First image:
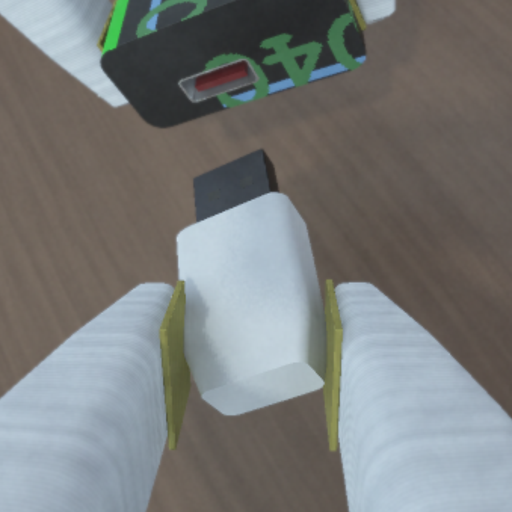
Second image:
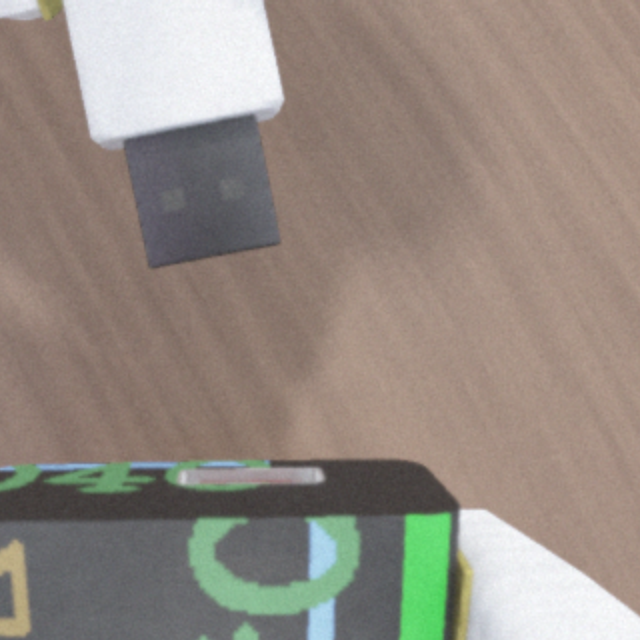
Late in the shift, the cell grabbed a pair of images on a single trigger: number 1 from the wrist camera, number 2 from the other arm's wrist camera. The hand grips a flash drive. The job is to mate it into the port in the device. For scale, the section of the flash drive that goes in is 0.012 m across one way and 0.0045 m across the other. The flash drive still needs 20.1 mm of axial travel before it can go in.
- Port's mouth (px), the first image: (218, 80)
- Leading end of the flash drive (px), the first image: (233, 171)
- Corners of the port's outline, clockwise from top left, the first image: (179, 82), (245, 59), (257, 79), (193, 101)
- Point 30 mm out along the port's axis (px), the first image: (207, 220)
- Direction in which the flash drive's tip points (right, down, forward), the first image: [-0.10, -0.78, 0.62]
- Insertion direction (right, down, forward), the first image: [0.04, -0.84, 0.54]
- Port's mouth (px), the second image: (250, 476)
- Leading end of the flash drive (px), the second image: (215, 256)
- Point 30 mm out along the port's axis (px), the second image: (243, 145)
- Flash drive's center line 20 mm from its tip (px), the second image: (172, 45)
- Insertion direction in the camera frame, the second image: [0.03, 0.97, 0.24]
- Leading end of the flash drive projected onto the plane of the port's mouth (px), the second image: (220, 471)
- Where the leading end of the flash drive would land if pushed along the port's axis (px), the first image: (237, 83)
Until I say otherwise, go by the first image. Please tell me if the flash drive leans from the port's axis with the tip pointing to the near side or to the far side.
Far side
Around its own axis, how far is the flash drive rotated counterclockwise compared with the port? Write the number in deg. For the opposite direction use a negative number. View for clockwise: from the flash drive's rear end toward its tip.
1
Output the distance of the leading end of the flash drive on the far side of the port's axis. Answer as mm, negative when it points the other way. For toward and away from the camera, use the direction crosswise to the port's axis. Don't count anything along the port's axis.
0.3
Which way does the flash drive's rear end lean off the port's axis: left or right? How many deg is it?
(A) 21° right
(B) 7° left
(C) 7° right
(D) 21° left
C
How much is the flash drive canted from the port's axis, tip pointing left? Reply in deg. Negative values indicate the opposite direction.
7
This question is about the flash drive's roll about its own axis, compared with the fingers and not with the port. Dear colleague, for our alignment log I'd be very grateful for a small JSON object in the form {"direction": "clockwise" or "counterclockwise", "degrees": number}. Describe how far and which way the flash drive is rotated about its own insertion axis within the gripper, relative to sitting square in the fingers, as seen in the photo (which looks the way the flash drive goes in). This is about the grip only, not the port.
{"direction": "counterclockwise", "degrees": 24}
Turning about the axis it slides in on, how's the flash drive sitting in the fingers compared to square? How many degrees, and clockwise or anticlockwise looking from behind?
24 degrees anticlockwise
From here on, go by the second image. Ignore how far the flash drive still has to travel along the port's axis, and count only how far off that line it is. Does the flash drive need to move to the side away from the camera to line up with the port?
No
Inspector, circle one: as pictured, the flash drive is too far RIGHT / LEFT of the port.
Left
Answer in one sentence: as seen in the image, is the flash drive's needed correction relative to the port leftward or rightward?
Its needed correction is rightward.
